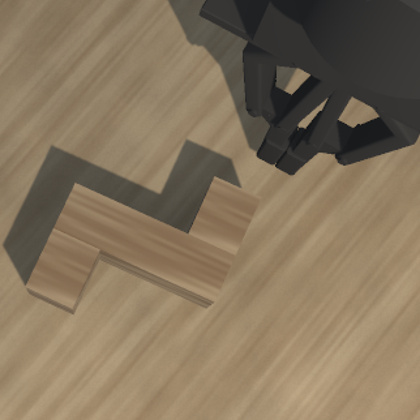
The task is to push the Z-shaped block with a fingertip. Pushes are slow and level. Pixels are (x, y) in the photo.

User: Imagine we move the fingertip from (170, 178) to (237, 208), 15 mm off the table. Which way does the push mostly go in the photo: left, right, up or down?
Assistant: right

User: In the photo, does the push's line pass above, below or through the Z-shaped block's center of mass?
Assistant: Above it

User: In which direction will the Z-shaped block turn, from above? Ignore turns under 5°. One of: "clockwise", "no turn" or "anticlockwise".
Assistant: clockwise
